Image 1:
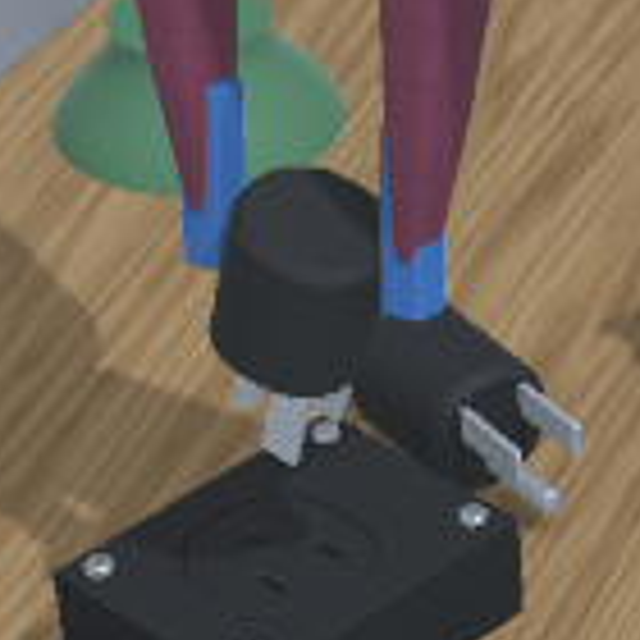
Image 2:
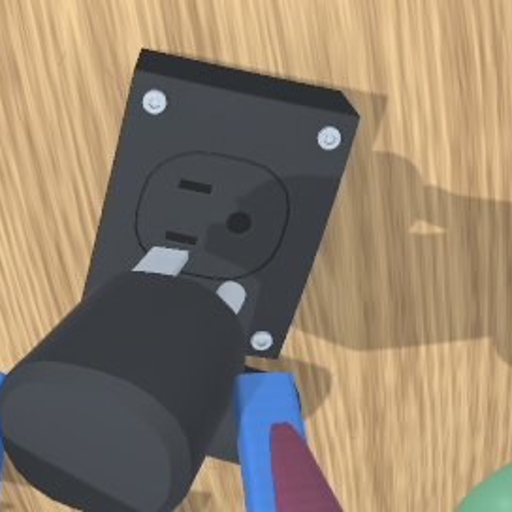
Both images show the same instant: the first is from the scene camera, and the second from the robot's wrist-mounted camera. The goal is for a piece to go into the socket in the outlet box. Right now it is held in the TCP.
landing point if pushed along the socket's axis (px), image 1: [290, 559]
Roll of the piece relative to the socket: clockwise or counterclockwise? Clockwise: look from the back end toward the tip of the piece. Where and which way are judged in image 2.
counterclockwise
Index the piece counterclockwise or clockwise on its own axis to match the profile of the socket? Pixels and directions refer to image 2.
clockwise
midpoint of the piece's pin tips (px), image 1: [276, 418]
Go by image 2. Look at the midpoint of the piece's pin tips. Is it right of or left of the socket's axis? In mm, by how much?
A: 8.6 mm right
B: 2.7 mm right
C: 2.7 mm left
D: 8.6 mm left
C
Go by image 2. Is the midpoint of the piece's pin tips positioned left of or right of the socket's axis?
left
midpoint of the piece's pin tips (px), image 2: [199, 287]
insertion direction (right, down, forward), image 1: [-0.05, 0.79, 0.62]
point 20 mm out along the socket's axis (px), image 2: [214, 264]
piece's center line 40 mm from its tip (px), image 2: [105, 422]
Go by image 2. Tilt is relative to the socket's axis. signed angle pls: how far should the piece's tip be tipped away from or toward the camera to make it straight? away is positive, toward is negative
-4°
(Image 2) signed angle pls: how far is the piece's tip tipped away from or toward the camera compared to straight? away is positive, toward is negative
+4°
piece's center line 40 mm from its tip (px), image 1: [310, 248]
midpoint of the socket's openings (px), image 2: [212, 218]
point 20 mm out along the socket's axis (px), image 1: [269, 458]
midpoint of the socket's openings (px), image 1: [279, 552]
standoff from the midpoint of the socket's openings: 29.6 mm
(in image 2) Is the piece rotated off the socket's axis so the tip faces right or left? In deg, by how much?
right, 17 degrees
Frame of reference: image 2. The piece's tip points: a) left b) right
b
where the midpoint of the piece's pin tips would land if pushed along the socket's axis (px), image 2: [199, 215]
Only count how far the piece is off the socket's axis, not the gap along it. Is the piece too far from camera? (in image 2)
No
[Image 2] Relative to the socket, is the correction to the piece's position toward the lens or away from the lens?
Away from the lens
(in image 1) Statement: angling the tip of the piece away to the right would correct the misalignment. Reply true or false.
true
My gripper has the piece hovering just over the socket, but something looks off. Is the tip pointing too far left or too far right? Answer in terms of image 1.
Too far left.
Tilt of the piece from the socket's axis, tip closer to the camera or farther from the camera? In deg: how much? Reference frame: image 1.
farther, 13 degrees
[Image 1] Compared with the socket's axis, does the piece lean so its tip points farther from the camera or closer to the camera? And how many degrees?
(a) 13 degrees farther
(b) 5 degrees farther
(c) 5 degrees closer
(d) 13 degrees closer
a
